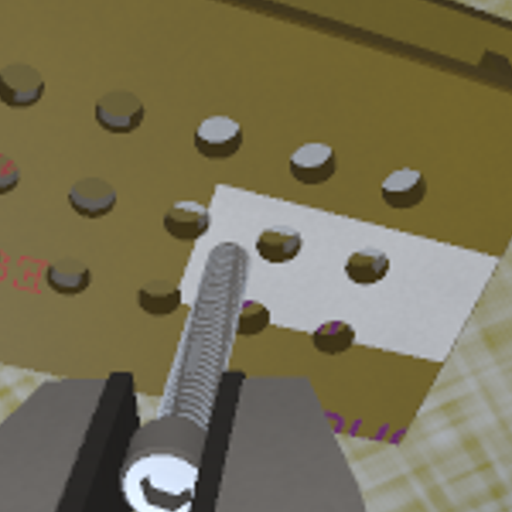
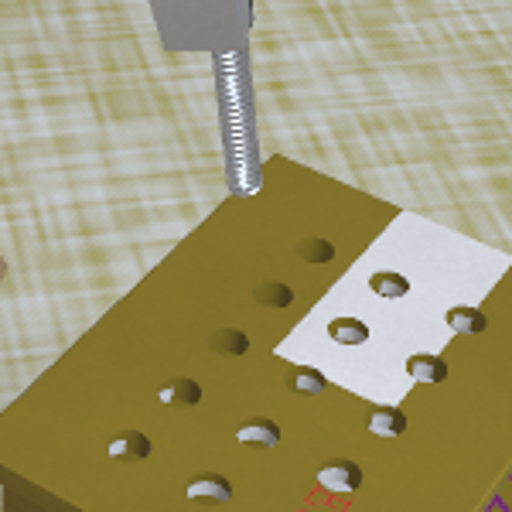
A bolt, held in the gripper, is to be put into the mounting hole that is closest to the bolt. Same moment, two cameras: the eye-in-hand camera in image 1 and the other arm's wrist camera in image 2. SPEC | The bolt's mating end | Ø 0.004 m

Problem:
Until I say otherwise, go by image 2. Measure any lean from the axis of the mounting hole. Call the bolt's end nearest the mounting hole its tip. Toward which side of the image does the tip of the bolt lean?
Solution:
Right
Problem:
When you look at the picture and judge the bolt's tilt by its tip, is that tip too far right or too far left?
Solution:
The tip is too far right.
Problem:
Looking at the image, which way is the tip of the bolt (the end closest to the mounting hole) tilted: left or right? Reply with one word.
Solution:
right
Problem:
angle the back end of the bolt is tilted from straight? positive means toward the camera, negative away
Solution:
+9°
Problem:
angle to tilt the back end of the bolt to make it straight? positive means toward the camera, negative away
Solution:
-9°
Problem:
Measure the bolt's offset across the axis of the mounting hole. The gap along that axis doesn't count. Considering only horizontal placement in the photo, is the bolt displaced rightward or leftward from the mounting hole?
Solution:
It's displaced leftward.
